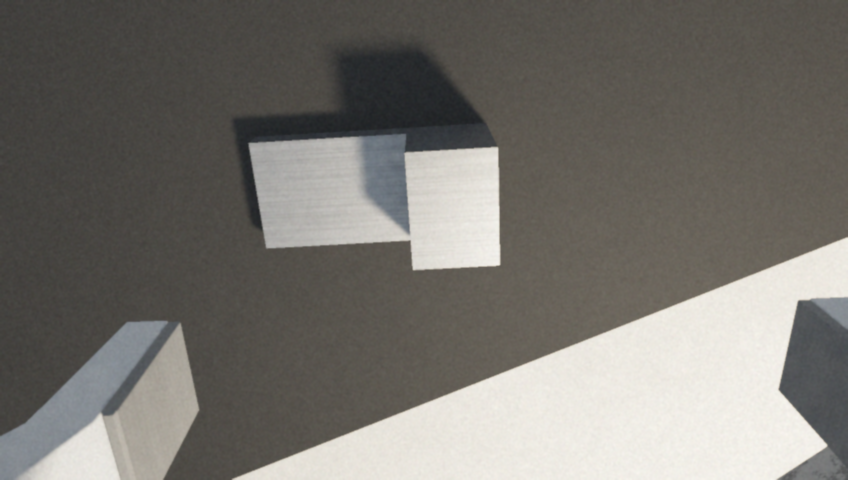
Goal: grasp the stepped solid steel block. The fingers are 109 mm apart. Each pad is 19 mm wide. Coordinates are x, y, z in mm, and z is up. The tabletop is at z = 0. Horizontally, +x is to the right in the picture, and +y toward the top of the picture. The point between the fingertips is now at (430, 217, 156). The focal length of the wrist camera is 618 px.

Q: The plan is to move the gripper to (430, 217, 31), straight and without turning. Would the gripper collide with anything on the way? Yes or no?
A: No

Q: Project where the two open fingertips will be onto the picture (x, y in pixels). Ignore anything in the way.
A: (306, 173) and (600, 162)
